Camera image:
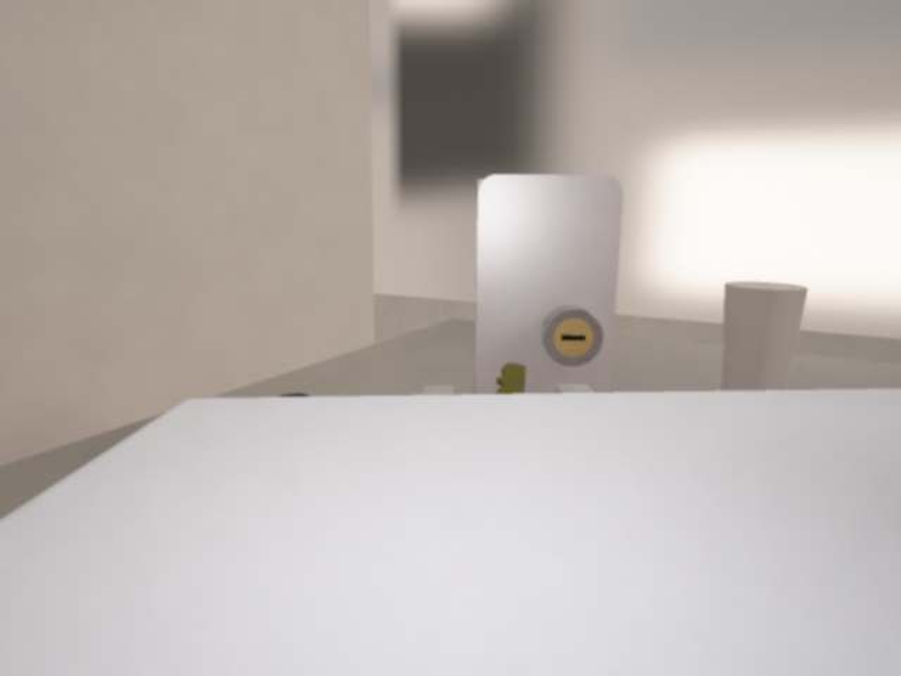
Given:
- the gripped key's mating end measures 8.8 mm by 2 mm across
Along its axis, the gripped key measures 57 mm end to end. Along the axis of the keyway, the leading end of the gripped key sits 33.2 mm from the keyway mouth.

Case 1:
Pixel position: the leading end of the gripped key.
(512, 365)
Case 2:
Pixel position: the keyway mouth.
(573, 337)
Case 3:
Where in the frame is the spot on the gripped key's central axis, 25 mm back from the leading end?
(508, 392)
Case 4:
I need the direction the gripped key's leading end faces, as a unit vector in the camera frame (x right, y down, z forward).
[0.14, -0.26, 0.96]
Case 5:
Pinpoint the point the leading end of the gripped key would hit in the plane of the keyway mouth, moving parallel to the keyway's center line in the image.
(507, 343)
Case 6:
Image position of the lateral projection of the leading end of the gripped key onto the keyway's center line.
(589, 358)
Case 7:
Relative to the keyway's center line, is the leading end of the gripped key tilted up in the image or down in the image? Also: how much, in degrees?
Up, 3.3 degrees
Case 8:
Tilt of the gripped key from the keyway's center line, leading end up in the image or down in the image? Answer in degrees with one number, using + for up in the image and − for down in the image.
3.3
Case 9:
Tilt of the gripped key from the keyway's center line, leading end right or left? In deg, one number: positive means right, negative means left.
5.4
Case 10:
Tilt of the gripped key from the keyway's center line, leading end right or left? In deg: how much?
Right, 5.4 degrees
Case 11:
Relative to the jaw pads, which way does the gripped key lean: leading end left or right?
Right
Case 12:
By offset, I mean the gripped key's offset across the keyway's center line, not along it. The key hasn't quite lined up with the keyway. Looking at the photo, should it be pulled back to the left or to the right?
It should be pulled back to the right.
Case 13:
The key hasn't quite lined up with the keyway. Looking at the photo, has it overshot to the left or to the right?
It has overshot to the left.
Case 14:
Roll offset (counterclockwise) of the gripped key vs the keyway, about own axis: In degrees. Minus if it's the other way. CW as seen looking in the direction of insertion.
1.7
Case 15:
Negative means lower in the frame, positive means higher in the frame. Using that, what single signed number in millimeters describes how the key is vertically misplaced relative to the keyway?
-2.6 mm
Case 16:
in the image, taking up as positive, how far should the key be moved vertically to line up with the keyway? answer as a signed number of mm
+2.6 mm
